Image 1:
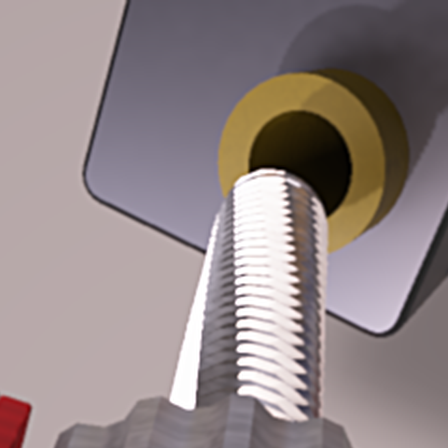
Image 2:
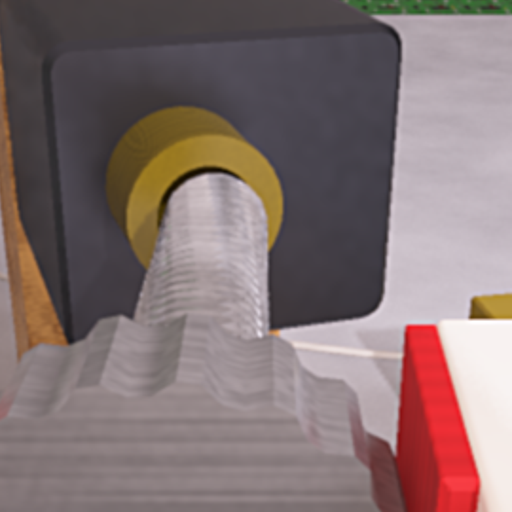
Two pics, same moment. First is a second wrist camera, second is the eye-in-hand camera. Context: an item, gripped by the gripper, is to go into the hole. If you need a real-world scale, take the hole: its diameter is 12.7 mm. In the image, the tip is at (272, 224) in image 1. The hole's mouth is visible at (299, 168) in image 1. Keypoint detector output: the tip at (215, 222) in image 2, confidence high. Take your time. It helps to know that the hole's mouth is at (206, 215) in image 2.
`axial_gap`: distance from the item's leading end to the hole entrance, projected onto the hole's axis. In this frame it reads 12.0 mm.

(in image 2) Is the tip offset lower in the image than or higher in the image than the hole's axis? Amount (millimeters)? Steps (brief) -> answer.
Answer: Tip at (215, 222), hole at (206, 215)
Gap along the axis ≈ 12.0 mm
Pushed straight in, it lands at (188, 188)
Its miss has a component of 28.9 px up in the image
Scale that way ≈ 7.71 px/mm
Offset = 28.9 / 7.71 = 3.7 mm
So: 3.7 mm higher
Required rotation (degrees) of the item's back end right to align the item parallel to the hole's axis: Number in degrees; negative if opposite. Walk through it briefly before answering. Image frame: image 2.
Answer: Tip at (215, 222)
50 mm back along its center line: (188, 420)
If it were straight, that would be at (393, 447)
The difference has a component of 196.9 px left
At about 12.6 px/mm, that's 196.9 / 12.6 = 15.6 mm
Its back end leans asin(15.6 / 50) = 18° that way, so its tip points right
So: 18
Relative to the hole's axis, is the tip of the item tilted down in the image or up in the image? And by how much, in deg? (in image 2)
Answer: 4° down
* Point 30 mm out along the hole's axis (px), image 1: (202, 207)
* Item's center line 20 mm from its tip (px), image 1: (262, 300)
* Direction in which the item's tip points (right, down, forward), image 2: [0.00, -0.45, 0.89]
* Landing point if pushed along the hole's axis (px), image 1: (305, 207)
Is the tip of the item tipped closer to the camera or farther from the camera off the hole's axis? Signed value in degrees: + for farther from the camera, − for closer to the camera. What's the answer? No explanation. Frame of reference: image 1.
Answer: 10
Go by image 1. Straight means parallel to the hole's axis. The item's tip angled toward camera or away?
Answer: away
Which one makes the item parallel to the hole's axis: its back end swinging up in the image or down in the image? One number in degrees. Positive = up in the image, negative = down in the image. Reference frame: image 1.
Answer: 16
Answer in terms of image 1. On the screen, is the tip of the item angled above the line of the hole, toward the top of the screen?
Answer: Yes
